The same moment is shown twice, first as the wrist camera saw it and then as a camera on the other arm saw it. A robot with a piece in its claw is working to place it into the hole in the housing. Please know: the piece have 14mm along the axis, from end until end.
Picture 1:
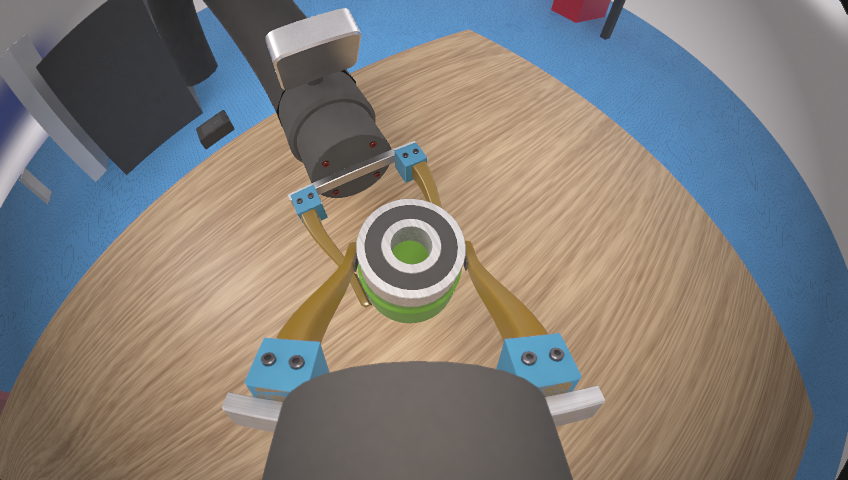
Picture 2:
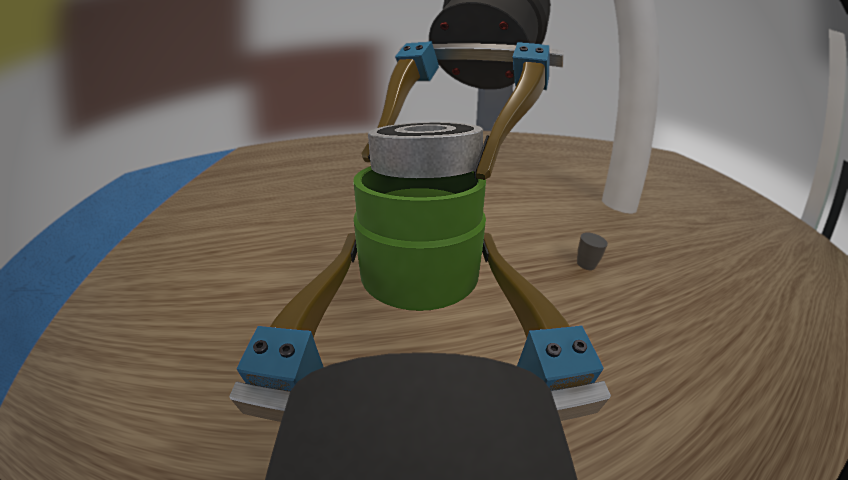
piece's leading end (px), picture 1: (409, 257)
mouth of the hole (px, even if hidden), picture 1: (409, 248)
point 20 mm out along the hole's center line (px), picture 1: (409, 229)
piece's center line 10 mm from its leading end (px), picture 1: (411, 248)
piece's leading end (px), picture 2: (426, 162)
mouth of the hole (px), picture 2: (419, 175)
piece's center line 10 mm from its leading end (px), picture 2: (425, 138)
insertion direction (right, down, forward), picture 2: [0.00, 0.87, 0.49]
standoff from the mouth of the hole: 4.0 mm
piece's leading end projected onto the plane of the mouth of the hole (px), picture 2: (426, 171)
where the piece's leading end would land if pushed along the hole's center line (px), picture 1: (409, 260)
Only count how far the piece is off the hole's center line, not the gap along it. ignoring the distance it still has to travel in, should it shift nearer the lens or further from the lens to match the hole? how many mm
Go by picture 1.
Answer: further from the lens, 6.3 mm
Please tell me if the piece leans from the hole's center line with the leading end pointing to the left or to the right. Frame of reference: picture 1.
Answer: left
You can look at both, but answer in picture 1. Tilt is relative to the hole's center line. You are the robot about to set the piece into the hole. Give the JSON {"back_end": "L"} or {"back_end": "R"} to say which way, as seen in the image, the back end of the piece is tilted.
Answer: {"back_end": "R"}
